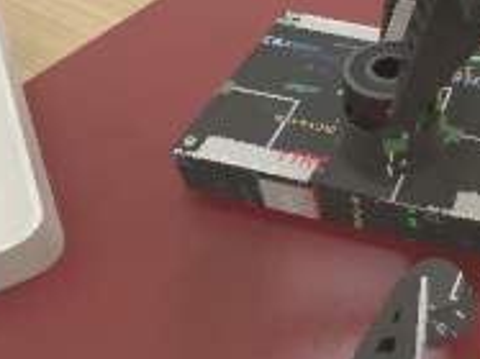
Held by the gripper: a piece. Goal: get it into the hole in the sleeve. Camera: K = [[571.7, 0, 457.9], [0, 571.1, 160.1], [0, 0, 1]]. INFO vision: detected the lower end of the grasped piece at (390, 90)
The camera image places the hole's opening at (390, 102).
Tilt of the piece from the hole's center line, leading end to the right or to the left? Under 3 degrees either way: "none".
none
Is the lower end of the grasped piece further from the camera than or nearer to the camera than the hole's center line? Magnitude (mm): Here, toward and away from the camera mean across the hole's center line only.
0 mm
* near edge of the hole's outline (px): (392, 133)
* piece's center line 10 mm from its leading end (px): (389, 68)
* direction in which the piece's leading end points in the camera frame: [-0.05, 0.68, 0.73]
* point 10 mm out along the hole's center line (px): (389, 81)
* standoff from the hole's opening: 6 mm
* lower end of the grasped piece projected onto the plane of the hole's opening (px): (391, 102)
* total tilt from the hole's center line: 0 degrees
